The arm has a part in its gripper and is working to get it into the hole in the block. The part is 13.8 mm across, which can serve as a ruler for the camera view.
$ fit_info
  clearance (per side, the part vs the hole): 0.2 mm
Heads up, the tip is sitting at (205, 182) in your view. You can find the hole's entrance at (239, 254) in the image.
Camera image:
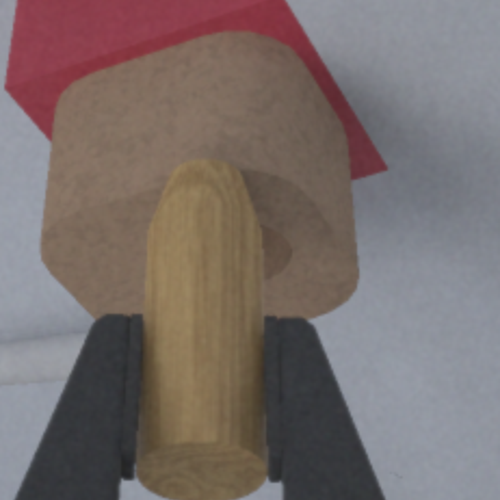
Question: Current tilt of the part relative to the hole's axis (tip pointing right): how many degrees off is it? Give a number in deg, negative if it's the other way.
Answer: 0

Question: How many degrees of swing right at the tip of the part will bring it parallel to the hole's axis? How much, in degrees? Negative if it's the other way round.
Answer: 0

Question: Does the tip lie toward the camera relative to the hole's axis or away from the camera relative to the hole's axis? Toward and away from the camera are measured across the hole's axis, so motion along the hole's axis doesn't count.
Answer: toward
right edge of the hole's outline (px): (292, 254)
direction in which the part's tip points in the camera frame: [0.01, -0.70, 0.71]
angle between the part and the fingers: 12°
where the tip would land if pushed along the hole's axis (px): (205, 172)
